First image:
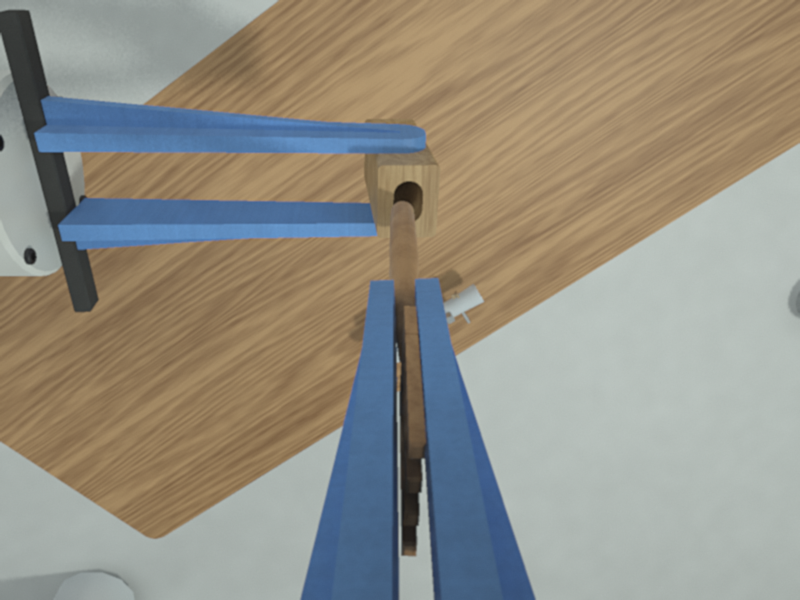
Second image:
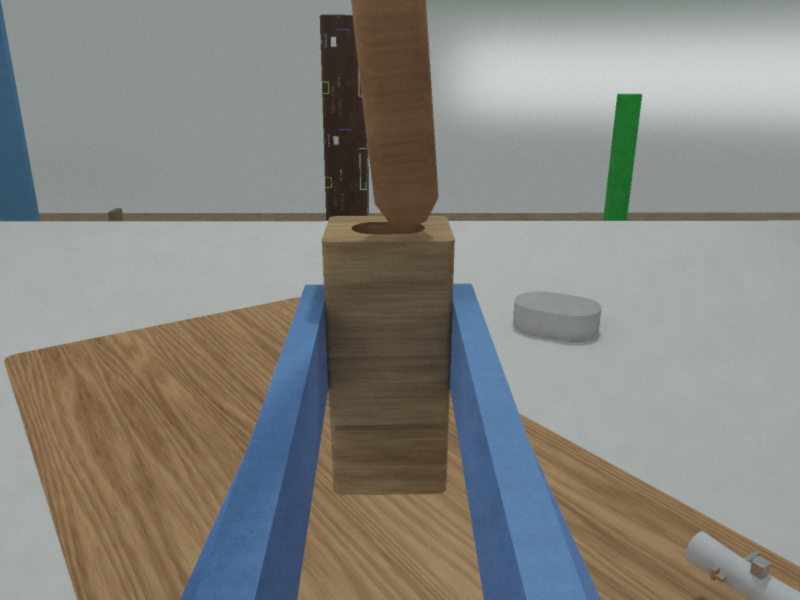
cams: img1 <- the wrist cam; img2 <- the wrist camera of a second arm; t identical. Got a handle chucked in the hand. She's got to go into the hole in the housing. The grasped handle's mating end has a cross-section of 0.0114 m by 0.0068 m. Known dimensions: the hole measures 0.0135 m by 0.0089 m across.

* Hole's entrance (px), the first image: [408, 202]
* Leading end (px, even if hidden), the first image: [401, 216]
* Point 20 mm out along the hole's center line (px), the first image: [418, 230]
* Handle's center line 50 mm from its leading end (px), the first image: [404, 282]
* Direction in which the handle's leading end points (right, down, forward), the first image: [-0.01, -0.42, 0.91]
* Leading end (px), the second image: [408, 220]
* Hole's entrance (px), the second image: [388, 227]
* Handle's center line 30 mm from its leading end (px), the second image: [392, 40]
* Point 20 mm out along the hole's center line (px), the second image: [387, 113]
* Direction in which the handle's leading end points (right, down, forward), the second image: [0.09, 0.88, 0.47]
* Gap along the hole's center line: 2 mm
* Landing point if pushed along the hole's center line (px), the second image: [408, 230]
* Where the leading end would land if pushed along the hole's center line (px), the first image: [401, 213]
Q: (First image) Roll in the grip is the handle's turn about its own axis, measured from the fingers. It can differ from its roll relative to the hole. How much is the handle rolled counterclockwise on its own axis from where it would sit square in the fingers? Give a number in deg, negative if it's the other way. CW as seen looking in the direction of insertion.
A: -5.2
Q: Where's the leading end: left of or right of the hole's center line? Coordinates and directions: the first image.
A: Left
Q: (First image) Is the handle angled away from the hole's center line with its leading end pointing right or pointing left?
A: Right
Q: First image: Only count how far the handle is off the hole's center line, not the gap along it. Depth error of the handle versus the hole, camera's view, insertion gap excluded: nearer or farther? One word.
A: farther
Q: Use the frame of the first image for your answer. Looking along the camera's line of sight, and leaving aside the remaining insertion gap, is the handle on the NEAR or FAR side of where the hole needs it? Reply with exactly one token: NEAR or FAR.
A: FAR
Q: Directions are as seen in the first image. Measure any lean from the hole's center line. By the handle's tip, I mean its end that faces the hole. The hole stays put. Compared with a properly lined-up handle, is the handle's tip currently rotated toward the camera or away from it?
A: The tip is rotated 7.3° away from the camera.
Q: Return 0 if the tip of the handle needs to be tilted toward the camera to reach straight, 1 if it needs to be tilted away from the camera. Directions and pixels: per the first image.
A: 0
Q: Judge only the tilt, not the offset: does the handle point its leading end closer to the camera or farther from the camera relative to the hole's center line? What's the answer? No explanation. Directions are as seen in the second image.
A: Farther
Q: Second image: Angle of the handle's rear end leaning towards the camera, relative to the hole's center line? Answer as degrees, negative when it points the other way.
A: 6.9
